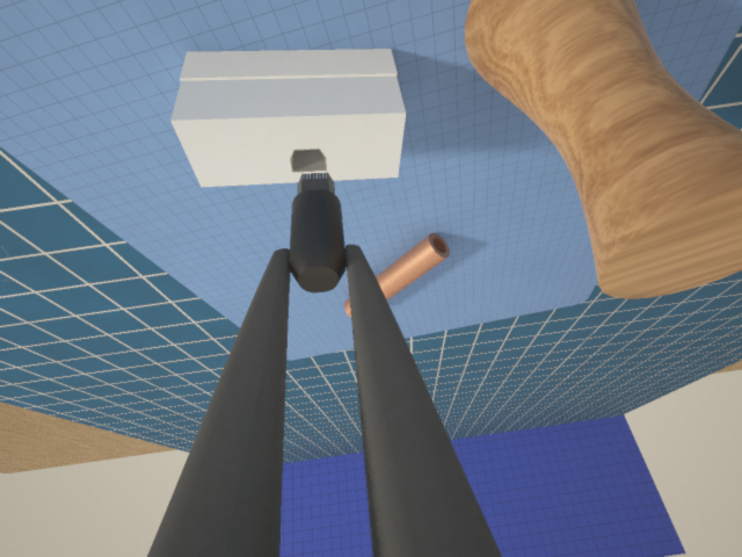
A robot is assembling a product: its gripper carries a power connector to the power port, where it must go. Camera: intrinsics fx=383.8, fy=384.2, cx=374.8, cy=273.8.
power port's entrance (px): [308, 160]
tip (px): [316, 185]
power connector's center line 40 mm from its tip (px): [318, 260]
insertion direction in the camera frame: [-0.12, -0.84, 0.53]
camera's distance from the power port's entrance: 16.9 cm
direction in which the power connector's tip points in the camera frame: [-0.12, -0.73, 0.68]
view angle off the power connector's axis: 34°
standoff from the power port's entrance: 0.022 m
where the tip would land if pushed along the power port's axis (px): [314, 146]

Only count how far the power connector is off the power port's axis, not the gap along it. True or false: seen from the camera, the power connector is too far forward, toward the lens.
True

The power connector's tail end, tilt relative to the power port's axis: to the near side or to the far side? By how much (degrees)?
near side, 11°
